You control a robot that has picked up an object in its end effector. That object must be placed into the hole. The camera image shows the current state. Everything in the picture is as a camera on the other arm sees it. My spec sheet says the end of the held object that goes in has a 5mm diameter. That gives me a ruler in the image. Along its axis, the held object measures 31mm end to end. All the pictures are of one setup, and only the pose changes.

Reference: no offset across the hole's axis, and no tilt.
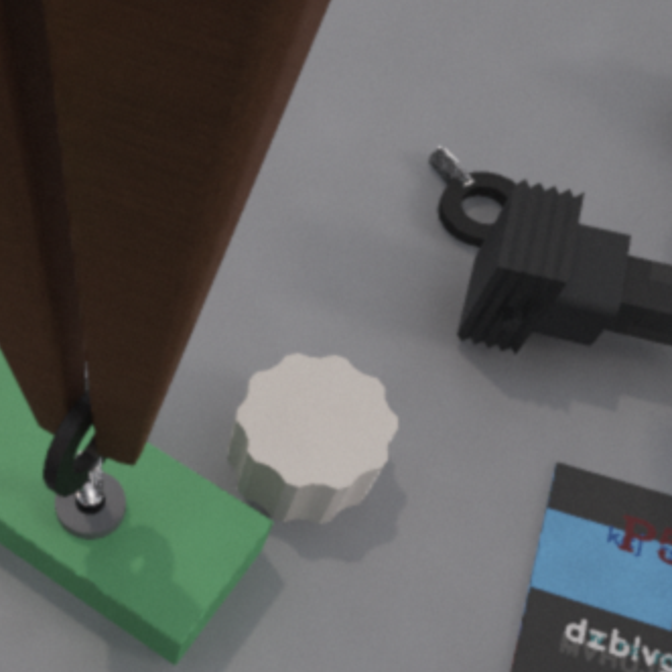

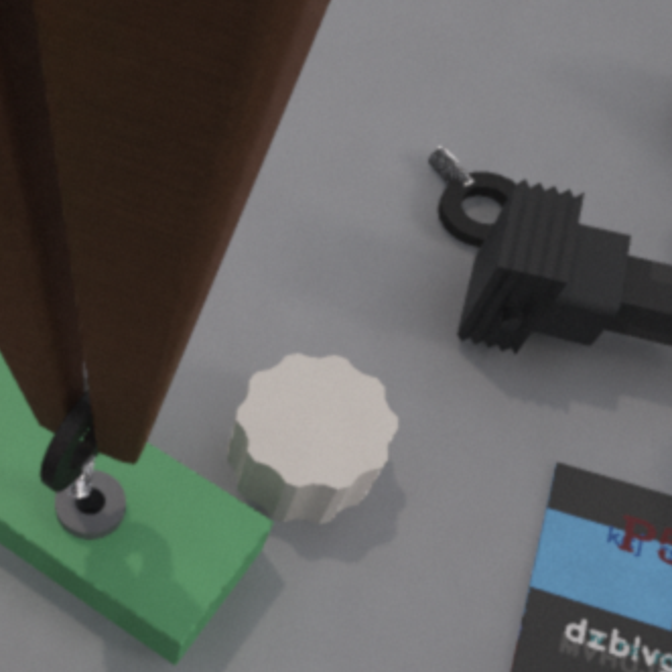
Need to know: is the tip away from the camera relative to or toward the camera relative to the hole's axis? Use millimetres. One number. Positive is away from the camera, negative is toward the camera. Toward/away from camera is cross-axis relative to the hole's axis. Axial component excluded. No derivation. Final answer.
2
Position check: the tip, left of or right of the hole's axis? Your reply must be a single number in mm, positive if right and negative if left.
-2
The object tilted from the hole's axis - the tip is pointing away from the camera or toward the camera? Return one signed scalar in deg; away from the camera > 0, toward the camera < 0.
3
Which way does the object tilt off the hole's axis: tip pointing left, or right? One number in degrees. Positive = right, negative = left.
-5
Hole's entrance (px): (90, 500)
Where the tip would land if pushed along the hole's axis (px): (78, 494)

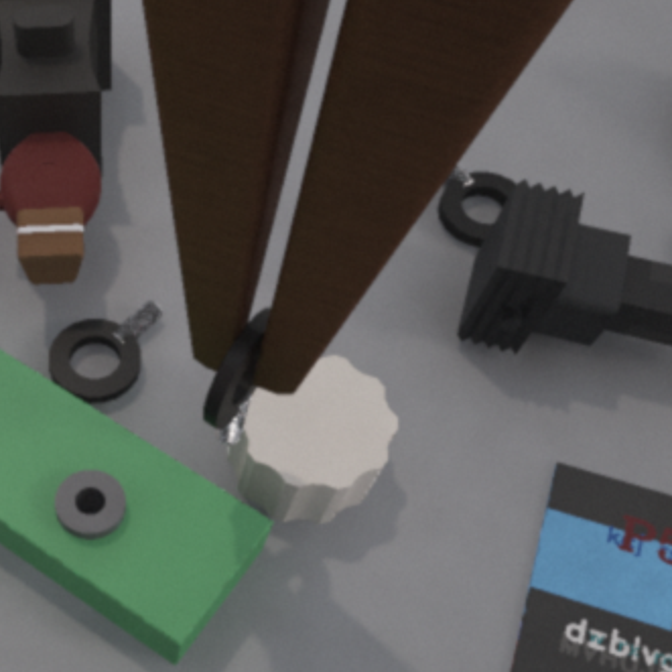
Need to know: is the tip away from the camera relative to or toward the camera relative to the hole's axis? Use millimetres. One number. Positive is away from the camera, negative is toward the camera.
14
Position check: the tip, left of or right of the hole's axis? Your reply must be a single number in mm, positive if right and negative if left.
25
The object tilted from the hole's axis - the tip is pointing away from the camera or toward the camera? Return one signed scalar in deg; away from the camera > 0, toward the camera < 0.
0
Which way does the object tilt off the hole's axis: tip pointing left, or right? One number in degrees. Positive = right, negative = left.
0
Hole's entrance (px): (90, 500)
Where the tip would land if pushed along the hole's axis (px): (224, 449)

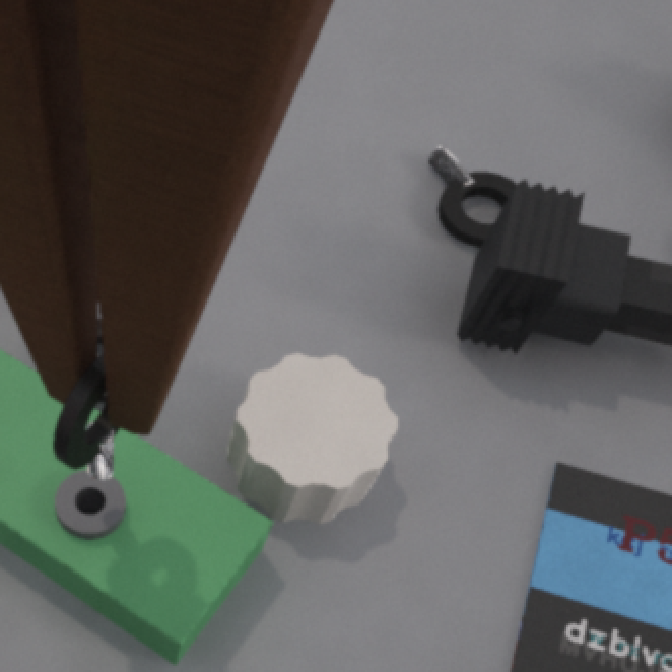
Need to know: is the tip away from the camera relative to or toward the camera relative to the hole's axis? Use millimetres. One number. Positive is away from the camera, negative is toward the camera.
2
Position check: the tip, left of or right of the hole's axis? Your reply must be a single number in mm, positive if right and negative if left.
2
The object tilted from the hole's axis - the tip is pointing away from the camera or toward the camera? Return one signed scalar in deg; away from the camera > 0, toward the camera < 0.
0
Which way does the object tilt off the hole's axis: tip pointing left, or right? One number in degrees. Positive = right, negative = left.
0
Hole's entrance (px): (90, 500)
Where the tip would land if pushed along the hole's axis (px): (100, 493)

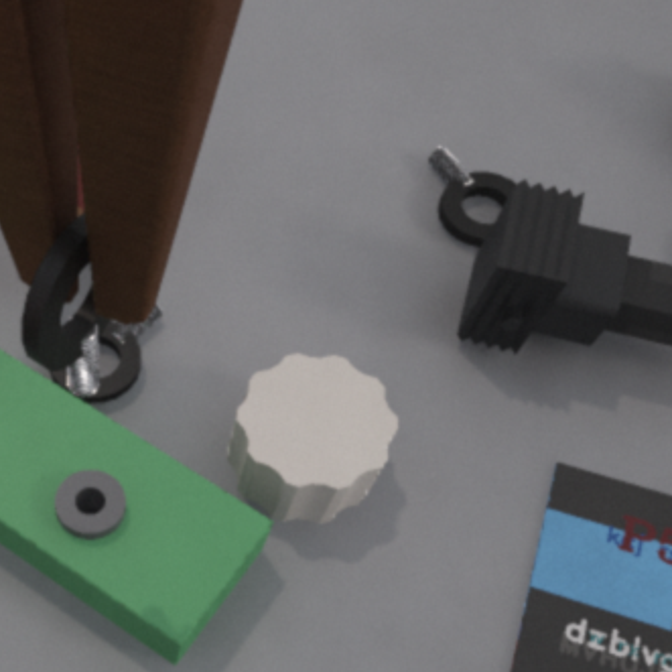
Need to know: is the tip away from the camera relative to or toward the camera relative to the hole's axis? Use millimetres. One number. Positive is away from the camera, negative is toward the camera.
1
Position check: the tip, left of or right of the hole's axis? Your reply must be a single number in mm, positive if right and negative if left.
0
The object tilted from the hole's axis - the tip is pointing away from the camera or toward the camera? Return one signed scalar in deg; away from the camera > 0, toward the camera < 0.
0
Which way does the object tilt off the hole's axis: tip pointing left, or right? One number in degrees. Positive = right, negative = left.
0
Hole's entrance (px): (90, 500)
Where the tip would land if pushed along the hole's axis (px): (89, 495)

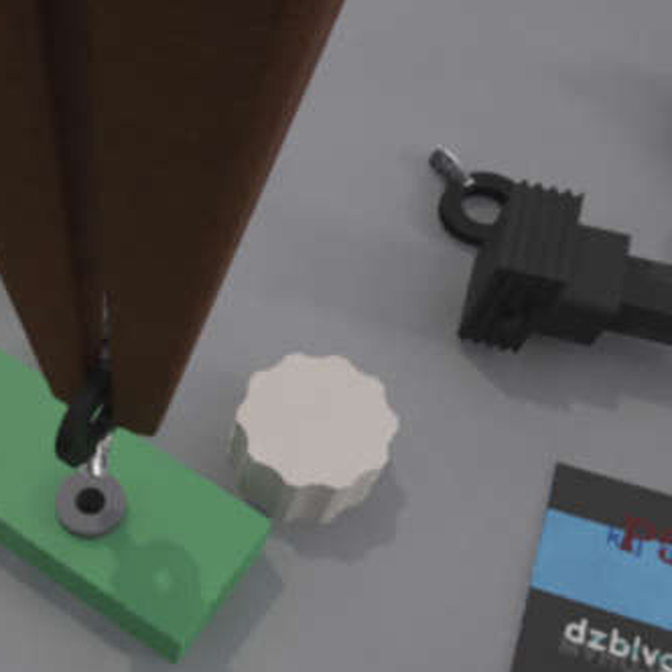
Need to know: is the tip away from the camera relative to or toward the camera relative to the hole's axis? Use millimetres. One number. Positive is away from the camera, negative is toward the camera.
2
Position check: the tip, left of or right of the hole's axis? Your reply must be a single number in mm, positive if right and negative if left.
1
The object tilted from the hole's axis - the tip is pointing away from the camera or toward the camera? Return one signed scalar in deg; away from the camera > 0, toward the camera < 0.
2
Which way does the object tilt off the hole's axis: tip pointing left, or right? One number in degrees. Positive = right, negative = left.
-4
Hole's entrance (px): (90, 500)
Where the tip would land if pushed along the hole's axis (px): (95, 492)

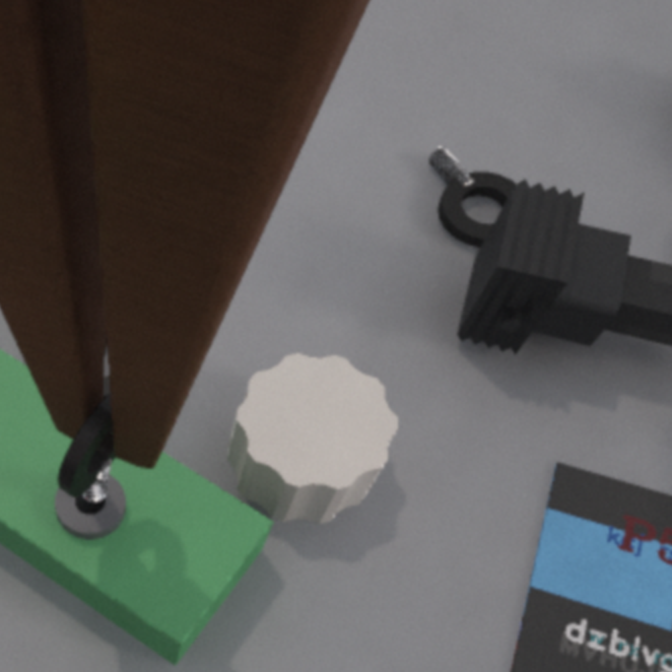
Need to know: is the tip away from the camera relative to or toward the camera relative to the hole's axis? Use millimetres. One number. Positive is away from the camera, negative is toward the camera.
1
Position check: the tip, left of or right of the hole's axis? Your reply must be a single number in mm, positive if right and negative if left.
1
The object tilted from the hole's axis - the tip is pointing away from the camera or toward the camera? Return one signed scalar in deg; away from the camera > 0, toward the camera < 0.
3
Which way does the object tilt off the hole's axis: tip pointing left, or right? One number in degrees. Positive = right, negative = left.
-4
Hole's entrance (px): (90, 500)
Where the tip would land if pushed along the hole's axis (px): (94, 494)

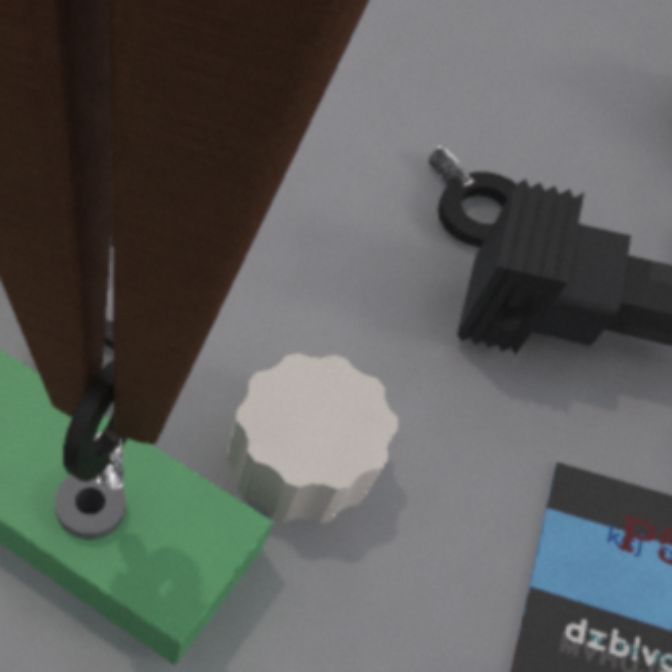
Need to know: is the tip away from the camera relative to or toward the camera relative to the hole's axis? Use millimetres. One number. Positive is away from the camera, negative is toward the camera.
-1
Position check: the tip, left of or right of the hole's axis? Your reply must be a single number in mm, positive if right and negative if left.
4
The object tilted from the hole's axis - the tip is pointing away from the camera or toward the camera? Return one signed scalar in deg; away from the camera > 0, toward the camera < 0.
0
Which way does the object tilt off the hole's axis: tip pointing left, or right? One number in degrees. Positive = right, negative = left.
2
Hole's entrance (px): (90, 500)
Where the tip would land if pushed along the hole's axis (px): (110, 503)
